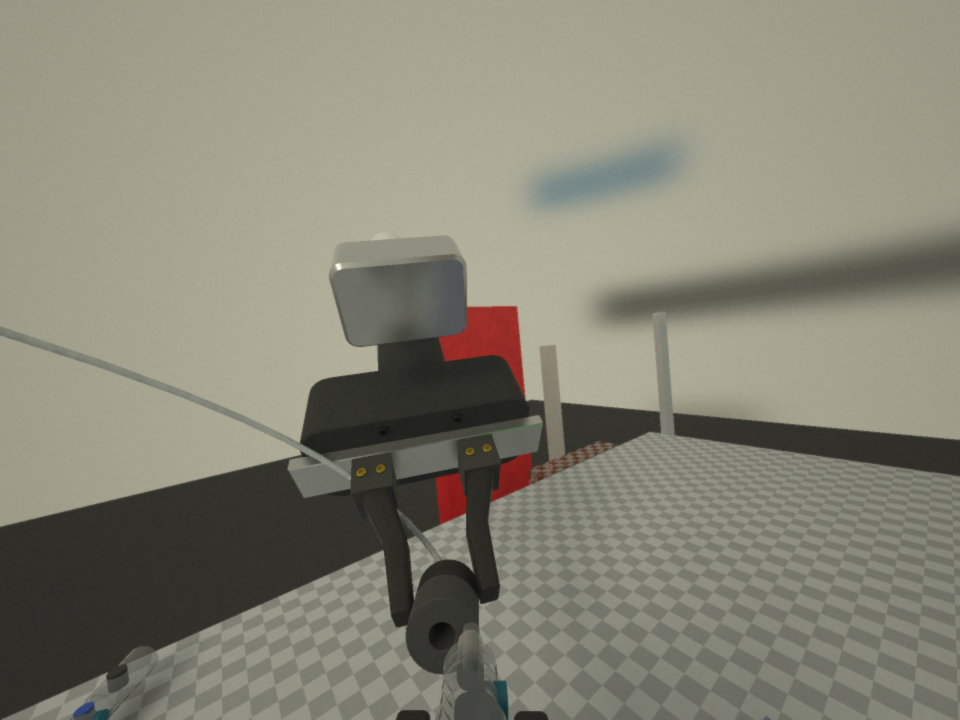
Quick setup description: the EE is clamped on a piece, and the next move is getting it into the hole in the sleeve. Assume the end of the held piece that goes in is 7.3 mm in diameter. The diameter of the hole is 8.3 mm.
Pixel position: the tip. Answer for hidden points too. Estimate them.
(470, 639)
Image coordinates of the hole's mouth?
(442, 636)
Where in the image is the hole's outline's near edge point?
(443, 622)
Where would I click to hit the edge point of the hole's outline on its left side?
(428, 635)
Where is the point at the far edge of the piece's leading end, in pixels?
(469, 650)
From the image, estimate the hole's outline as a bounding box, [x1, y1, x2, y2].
[428, 622, 455, 650]
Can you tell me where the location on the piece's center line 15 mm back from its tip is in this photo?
(470, 677)
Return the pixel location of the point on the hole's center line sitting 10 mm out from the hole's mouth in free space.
(438, 663)
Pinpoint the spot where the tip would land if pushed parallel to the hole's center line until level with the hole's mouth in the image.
(470, 636)
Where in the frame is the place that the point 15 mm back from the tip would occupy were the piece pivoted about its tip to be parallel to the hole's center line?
(469, 682)
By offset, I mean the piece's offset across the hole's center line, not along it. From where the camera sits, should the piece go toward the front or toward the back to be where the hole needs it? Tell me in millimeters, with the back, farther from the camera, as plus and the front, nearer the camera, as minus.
+1 mm
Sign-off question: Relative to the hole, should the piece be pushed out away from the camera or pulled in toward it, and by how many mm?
Out away from the camera, 1 mm
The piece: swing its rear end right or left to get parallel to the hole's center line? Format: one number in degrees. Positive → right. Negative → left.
-1
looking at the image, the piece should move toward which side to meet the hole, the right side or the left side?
the left side
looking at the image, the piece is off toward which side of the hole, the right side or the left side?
the right side
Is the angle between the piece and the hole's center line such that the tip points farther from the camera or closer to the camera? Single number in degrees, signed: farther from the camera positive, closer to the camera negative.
5
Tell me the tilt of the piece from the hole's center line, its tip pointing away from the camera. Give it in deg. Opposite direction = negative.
5
